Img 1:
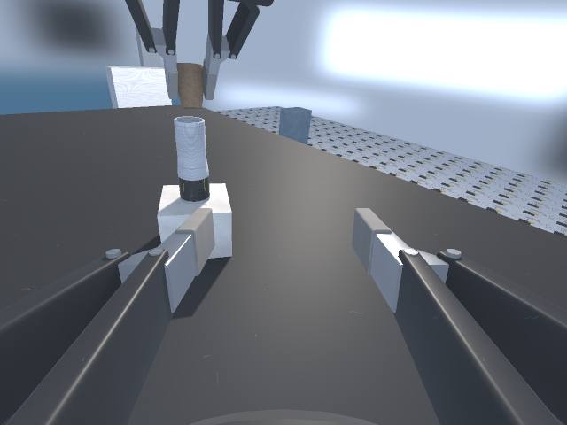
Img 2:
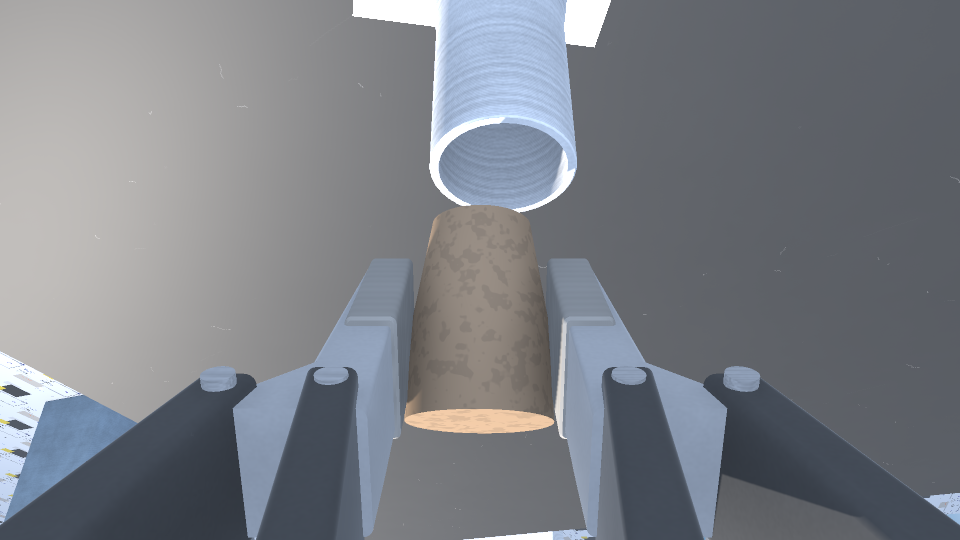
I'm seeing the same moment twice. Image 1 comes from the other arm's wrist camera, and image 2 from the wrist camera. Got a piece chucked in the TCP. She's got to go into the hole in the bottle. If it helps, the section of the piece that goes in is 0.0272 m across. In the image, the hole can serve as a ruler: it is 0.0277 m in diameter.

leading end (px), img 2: (481, 225)
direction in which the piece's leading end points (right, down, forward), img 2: [0.01, -0.94, 0.35]
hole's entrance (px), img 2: (503, 169)
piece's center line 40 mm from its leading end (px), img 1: (188, 66)
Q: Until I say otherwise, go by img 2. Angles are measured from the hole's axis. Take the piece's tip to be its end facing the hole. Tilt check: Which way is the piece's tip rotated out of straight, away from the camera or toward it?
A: The tip is rotated 13.3° toward the camera.
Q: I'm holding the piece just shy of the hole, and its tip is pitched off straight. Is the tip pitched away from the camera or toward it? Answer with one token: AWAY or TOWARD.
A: TOWARD
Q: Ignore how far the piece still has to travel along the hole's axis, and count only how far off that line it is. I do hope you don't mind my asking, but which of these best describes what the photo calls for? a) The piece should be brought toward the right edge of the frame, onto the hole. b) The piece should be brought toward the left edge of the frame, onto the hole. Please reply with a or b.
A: a
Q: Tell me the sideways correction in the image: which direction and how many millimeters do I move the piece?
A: Right, 4.8 mm
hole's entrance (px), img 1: (189, 119)
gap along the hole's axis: 10.6 mm
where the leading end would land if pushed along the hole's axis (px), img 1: (192, 118)
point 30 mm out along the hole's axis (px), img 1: (187, 89)
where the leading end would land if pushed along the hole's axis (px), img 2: (481, 187)
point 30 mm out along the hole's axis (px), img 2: (505, 288)
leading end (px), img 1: (192, 108)
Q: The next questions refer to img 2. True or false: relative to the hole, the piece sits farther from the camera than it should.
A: True
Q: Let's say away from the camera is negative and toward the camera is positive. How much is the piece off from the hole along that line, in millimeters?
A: -5.7 mm
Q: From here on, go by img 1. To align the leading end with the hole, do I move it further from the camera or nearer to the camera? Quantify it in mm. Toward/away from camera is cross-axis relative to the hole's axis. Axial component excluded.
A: nearer, 6.4 mm
